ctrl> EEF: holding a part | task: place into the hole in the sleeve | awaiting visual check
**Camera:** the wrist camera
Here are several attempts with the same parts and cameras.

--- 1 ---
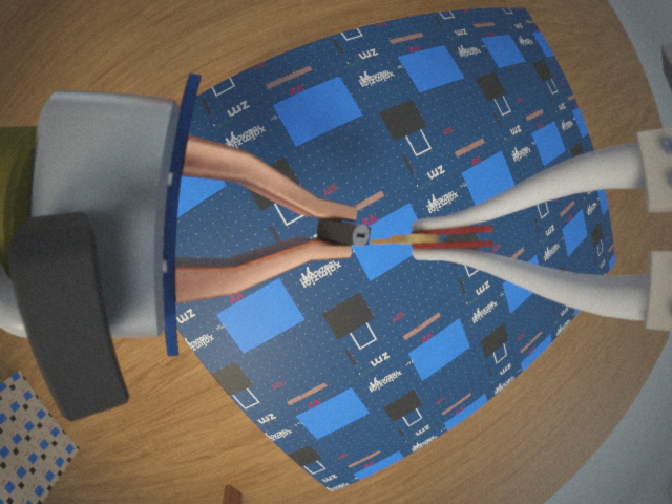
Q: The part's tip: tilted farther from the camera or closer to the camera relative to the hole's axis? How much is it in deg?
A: 20 degrees farther

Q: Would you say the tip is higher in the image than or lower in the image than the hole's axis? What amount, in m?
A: 0.002 m lower

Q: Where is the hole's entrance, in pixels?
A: (361, 235)

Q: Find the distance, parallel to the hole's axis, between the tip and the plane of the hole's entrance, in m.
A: 0.008 m

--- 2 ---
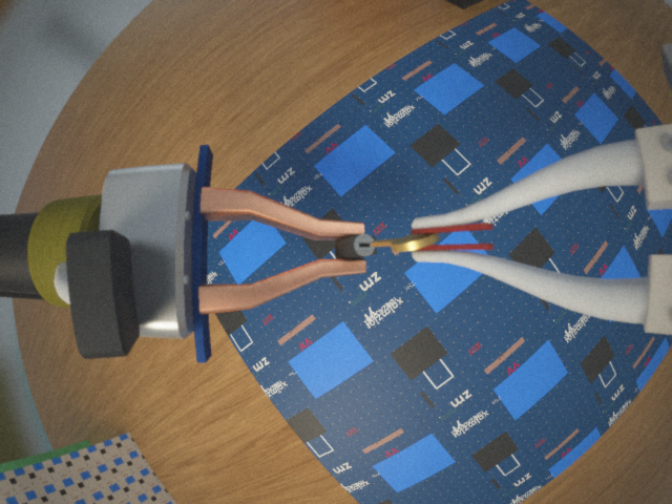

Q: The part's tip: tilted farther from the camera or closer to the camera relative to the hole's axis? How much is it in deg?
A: 4 degrees closer

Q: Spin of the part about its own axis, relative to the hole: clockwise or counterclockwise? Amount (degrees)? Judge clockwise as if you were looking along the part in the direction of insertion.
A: 18 degrees counterclockwise

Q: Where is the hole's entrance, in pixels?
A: (364, 245)

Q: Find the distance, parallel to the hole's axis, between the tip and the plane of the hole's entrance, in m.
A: 0.009 m

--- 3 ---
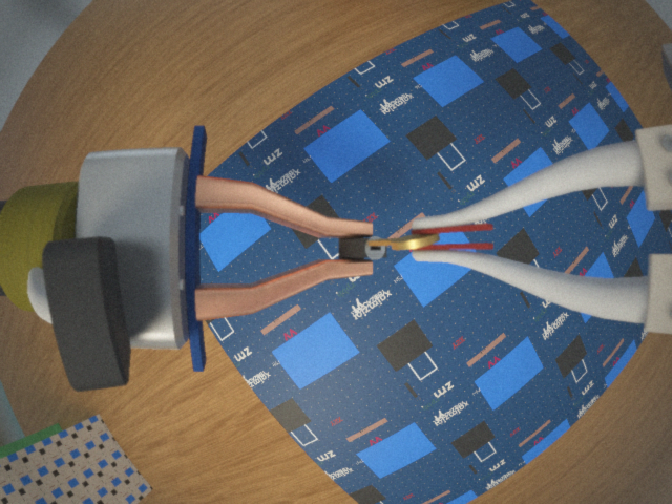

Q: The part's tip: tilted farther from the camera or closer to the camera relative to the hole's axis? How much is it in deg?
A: 2 degrees closer

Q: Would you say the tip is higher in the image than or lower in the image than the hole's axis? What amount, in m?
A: 0.003 m higher

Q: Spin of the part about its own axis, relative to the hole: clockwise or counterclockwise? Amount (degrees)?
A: 15 degrees counterclockwise

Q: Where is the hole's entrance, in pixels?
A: (375, 248)

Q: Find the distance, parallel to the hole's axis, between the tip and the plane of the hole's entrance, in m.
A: 0.000 m

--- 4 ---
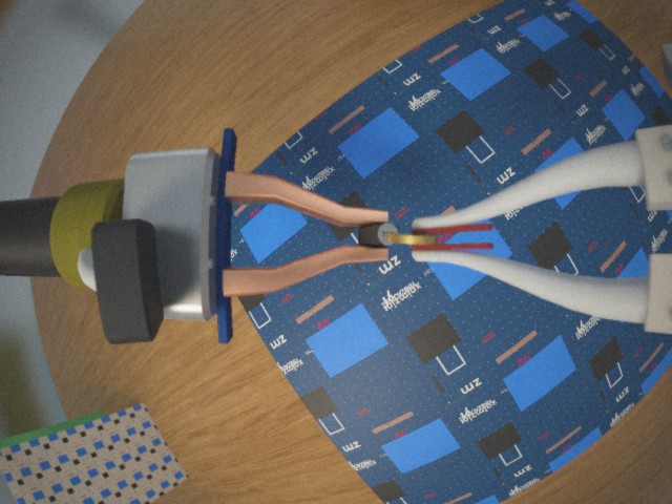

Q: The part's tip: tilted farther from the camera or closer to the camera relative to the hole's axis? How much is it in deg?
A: 7 degrees farther

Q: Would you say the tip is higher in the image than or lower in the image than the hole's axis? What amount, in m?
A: 0.000 m

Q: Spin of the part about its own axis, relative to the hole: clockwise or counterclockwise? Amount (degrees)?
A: 0 degrees

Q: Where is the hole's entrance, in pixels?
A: (388, 234)

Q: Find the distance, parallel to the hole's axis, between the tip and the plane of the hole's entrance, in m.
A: 0.005 m

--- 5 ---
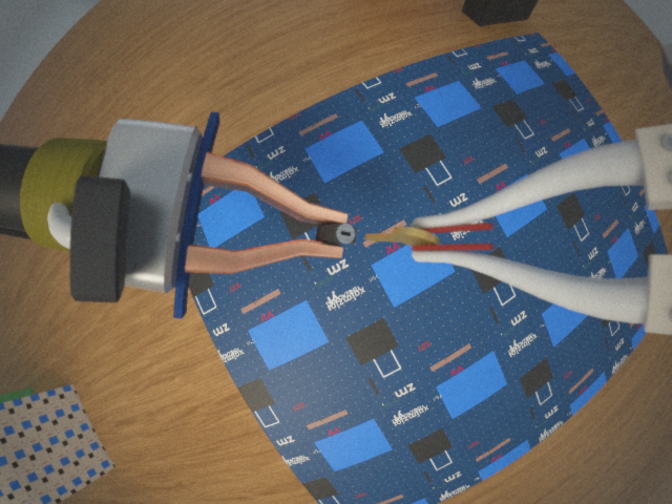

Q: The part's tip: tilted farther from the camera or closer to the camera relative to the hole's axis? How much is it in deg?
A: 4 degrees closer

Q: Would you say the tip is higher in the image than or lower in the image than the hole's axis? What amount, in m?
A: 0.003 m lower

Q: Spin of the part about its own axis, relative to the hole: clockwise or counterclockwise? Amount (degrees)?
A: 9 degrees clockwise

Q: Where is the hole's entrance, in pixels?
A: (345, 233)

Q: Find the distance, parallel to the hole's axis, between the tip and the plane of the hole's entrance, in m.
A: 0.028 m

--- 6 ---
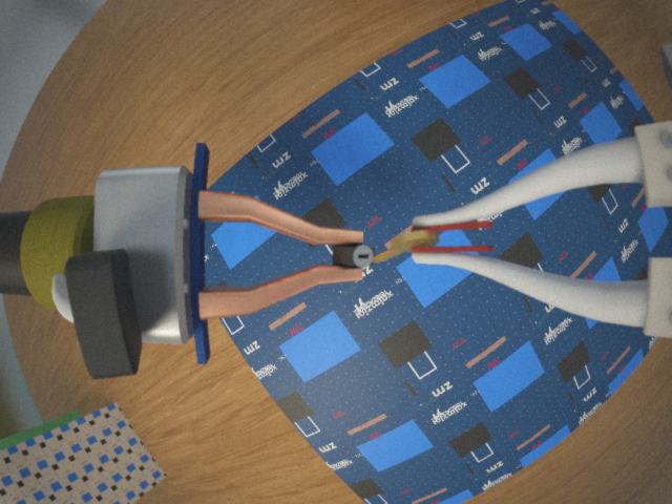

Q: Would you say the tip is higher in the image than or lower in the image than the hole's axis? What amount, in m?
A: 0.002 m lower

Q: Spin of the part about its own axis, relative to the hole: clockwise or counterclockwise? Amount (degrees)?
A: 0 degrees

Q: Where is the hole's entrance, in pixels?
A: (363, 256)

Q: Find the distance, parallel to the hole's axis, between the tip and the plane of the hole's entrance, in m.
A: 0.012 m

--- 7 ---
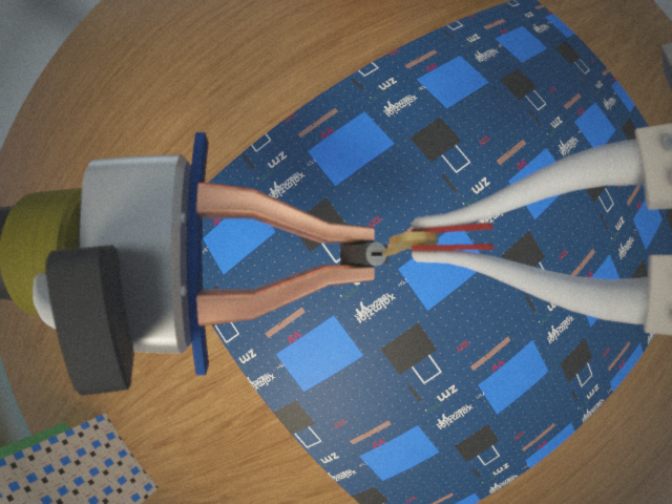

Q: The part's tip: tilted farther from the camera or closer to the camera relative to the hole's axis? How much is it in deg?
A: 14 degrees farther

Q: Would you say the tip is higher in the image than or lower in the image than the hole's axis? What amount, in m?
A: 0.000 m

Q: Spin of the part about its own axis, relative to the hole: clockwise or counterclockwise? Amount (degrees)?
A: 1 degree clockwise

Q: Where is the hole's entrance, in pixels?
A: (376, 254)

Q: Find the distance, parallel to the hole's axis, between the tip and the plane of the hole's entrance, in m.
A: 0.001 m

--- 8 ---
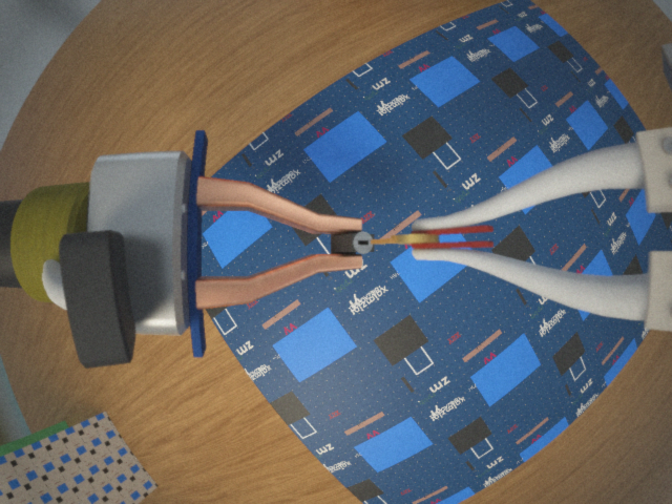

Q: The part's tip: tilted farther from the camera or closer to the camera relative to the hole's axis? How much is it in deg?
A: 0 degrees

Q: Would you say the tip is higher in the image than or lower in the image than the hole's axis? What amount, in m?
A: 0.000 m

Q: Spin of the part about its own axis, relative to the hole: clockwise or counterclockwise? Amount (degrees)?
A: 0 degrees

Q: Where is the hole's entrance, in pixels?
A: (363, 242)

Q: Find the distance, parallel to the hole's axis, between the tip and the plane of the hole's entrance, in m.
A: 0.011 m
